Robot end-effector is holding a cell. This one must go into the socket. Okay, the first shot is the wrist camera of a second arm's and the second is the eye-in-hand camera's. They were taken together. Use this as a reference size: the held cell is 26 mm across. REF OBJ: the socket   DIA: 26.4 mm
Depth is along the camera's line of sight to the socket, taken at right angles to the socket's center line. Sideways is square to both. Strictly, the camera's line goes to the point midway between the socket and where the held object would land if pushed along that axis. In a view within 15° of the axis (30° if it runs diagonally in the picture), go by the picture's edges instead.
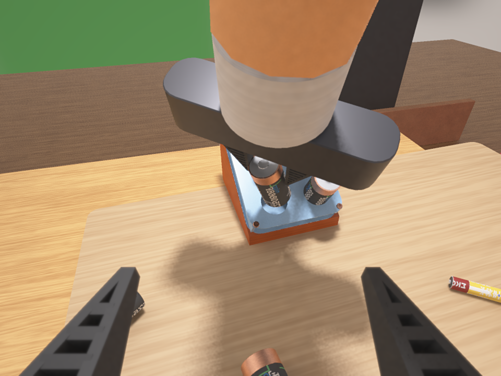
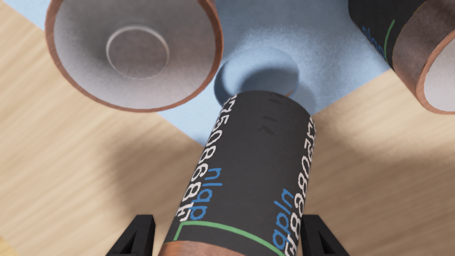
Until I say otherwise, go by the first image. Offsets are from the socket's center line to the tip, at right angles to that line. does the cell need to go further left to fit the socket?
no
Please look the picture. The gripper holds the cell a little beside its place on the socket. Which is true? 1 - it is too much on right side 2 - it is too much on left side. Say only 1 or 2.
2
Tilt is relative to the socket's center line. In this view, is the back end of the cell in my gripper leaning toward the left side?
Yes
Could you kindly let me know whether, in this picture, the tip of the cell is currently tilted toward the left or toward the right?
The tip is tilted toward the right.
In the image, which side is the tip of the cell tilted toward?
Right
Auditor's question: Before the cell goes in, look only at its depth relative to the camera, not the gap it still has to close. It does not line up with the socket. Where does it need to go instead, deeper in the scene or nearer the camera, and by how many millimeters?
Deeper in the scene, 1 mm
